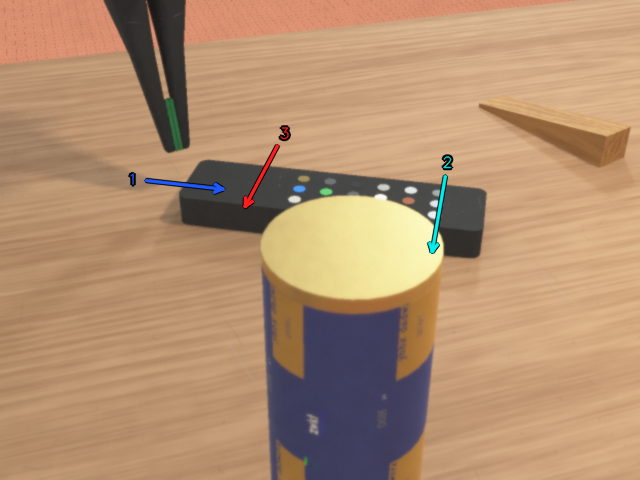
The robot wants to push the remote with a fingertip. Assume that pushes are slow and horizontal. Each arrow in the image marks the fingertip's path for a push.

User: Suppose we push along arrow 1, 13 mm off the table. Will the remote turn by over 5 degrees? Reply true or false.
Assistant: false
